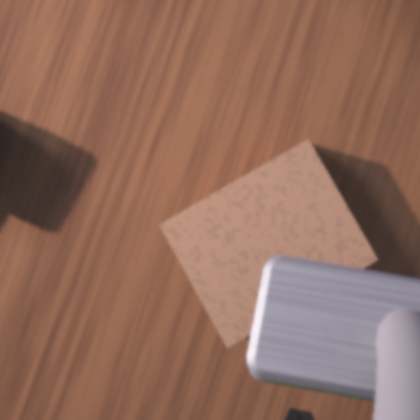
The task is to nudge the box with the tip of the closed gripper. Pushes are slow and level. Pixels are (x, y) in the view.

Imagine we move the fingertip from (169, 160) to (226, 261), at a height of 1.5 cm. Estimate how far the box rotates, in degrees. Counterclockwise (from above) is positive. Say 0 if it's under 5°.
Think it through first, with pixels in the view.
In the view, it goes mostly down.
The center of mass is at (269, 238).
The push's line passes left of the center of mass.
Pushing down, left of the center of mass, turns it counterclockwise.
Answer: 32
